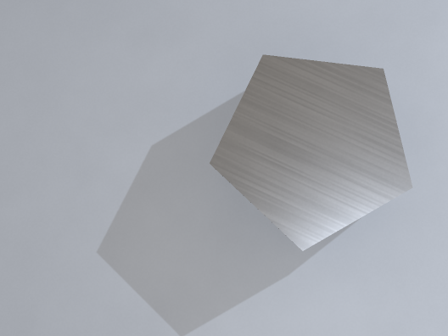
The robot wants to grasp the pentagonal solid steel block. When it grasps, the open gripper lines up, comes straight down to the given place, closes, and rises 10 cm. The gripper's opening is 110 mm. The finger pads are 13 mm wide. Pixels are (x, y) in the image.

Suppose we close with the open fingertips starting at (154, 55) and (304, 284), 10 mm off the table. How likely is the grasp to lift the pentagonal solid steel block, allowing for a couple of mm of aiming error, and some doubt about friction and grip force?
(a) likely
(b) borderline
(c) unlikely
b
